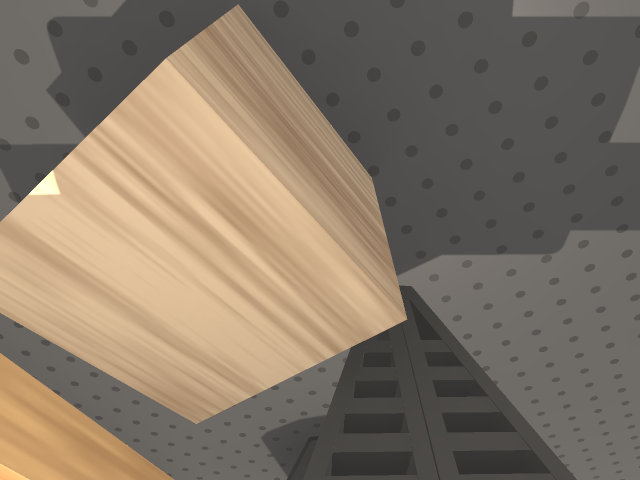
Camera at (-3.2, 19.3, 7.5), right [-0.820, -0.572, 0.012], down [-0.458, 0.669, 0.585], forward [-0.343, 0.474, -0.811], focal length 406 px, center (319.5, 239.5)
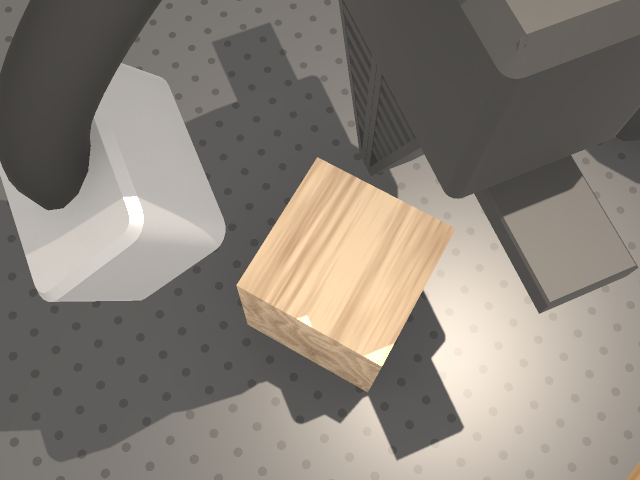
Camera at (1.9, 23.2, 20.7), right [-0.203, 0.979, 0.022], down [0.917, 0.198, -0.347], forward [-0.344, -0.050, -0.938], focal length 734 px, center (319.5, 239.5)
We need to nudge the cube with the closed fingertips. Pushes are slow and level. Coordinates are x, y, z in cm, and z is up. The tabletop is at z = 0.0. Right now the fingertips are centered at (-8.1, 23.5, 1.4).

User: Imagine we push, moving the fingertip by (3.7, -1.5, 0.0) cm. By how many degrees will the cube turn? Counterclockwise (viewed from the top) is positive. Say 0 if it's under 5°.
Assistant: 29

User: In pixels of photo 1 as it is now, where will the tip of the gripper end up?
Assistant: (276, 163)

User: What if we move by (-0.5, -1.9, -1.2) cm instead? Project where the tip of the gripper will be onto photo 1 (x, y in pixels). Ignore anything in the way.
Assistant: (456, 226)
